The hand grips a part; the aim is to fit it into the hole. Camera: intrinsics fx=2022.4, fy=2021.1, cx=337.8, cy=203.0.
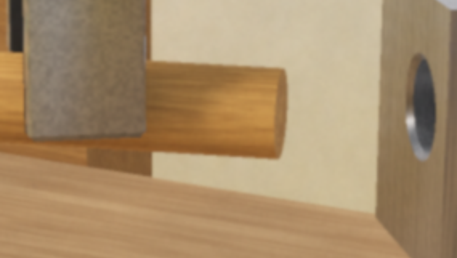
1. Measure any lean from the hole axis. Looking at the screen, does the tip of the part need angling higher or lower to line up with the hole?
Higher
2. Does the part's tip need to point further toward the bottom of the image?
No
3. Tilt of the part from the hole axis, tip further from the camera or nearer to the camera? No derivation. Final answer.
Nearer
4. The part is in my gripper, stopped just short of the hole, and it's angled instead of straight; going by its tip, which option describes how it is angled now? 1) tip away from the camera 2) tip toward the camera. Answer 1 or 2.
2
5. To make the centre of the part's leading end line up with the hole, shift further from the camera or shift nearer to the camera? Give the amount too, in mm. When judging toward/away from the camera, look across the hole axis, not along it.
0 mm
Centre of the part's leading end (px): (281,113)
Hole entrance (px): (420,106)
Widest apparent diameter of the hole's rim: 95 px
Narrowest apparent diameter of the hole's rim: 27 px
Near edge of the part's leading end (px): (274,112)
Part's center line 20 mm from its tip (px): (160,106)
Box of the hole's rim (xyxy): [407, 59, 434, 154]
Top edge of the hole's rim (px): (418,59)
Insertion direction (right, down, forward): [0.97, -0.05, 0.24]
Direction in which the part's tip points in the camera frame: [0.99, 0.06, -0.11]
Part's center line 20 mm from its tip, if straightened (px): (160,118)
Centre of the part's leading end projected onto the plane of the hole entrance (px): (420,108)
